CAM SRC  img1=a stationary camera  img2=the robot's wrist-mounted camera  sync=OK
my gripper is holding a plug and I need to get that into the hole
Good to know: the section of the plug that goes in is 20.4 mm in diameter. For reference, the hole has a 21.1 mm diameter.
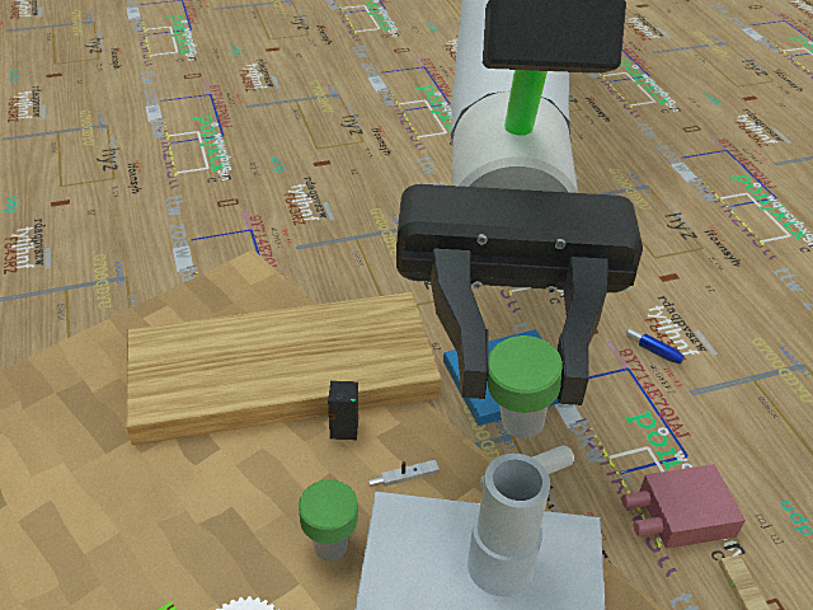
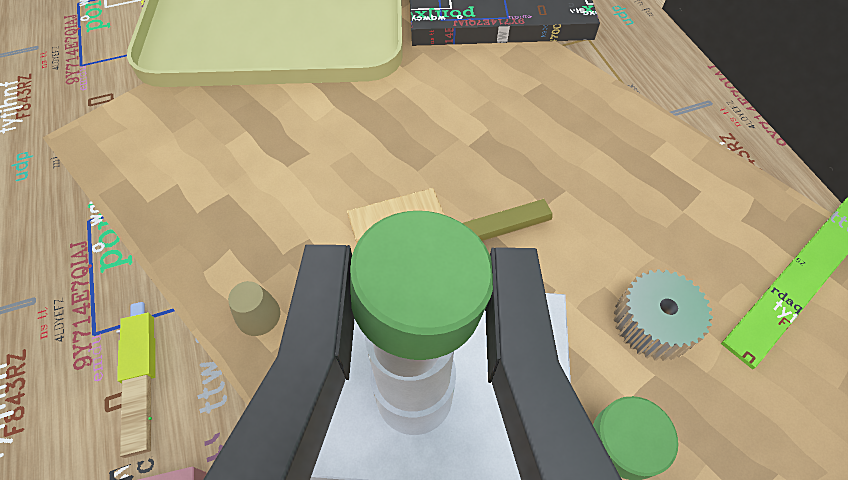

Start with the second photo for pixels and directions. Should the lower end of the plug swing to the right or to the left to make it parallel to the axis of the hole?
right
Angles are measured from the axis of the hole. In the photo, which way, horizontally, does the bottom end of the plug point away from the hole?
Left
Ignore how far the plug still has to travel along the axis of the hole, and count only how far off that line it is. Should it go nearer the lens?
No
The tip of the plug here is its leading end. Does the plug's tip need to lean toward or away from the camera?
It needs to lean away from the camera.
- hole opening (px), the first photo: (517, 479)
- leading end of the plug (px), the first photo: (523, 421)
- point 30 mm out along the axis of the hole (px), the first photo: (526, 435)
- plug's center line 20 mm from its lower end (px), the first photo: (523, 391)
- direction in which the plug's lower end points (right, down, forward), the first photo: [0.09, 0.69, 0.72]
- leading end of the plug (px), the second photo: (407, 344)
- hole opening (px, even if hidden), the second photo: (410, 335)
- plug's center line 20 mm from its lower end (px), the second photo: (414, 308)
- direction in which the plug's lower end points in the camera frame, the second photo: [-0.11, 0.56, 0.82]
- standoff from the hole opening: 24.7 mm
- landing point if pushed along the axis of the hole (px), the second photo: (409, 373)
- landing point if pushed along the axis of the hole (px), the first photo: (516, 457)
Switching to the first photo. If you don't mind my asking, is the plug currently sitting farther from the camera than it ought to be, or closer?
farther
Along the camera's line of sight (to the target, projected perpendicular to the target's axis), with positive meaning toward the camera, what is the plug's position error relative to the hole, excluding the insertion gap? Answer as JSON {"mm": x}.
{"mm": -11.4}
